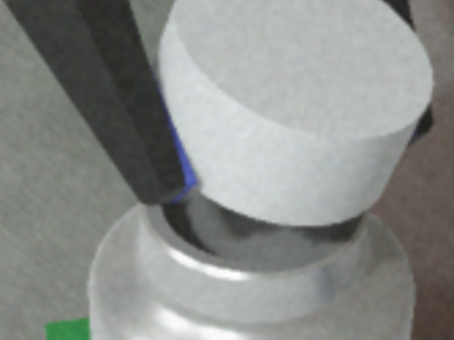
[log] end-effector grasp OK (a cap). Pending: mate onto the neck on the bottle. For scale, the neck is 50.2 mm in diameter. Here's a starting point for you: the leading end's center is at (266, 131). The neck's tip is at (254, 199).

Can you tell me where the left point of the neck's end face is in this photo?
(144, 195)

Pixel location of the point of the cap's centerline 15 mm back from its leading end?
(289, 79)

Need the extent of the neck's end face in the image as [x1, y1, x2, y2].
[144, 131, 363, 273]

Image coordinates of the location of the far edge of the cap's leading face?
(270, 50)

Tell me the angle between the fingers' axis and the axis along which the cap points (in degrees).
69

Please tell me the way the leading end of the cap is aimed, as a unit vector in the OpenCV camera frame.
[-0.29, 0.70, 0.65]

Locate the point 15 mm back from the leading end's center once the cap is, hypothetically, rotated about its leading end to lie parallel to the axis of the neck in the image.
(268, 73)

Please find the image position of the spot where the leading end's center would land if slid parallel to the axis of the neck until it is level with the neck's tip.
(263, 207)

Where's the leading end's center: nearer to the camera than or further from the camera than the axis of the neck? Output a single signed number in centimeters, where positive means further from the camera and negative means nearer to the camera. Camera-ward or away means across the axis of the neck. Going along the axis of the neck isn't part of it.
-0.28

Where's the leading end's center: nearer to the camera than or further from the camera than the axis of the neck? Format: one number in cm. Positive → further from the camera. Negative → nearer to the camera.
-0.28

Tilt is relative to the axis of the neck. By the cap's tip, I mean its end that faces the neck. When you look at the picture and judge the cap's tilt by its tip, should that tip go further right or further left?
The tip should go further right.

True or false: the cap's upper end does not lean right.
false

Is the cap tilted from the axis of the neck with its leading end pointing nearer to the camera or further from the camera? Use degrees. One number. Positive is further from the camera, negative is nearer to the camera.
+3

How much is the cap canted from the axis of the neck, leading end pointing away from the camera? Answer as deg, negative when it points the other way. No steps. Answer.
+3

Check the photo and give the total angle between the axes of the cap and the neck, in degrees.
17
